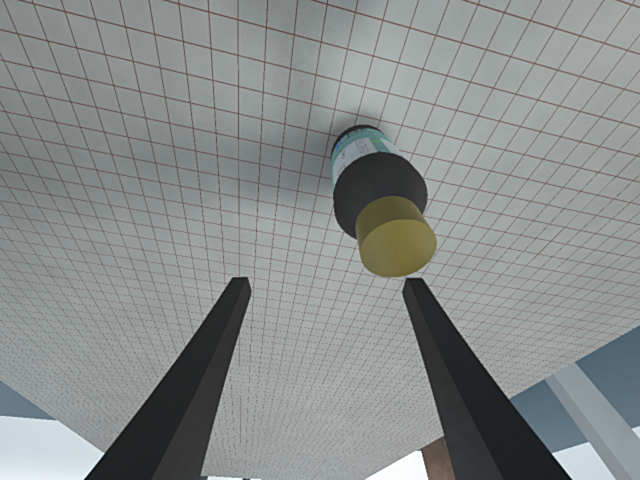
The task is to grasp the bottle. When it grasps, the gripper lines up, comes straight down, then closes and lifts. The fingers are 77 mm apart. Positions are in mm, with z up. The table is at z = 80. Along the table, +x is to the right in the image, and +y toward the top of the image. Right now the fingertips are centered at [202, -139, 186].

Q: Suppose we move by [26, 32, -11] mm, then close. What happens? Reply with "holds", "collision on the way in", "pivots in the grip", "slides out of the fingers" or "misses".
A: holds

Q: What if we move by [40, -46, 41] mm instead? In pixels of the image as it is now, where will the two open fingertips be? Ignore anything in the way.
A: [326, 415] and [491, 418]

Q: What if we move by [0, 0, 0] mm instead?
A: [250, 283] and [404, 284]
